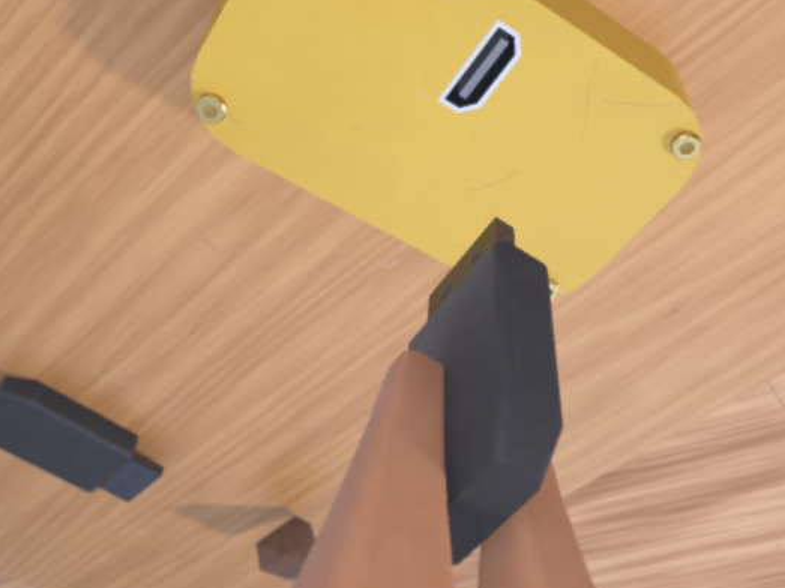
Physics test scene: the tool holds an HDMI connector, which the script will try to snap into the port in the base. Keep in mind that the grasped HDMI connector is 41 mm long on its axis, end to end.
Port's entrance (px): (483, 71)
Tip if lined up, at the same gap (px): (498, 239)
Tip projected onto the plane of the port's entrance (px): (466, 95)

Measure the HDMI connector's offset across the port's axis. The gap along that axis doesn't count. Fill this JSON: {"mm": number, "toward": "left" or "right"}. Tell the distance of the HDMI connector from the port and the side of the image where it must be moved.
{"mm": 2.9, "toward": "right"}

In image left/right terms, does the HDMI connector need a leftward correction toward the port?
No
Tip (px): (476, 265)

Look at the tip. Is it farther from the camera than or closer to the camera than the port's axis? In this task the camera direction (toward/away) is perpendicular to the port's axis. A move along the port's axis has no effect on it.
Farther

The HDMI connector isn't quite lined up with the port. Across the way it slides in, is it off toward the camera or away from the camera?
away
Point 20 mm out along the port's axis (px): (489, 140)

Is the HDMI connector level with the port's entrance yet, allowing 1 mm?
No

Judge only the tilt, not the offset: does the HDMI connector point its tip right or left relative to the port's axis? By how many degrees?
Right, 2 deg

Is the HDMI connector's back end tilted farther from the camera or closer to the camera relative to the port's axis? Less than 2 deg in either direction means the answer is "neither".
Closer

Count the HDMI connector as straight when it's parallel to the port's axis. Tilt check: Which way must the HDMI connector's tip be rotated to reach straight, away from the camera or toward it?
The tip must be rotated 6° toward the camera.
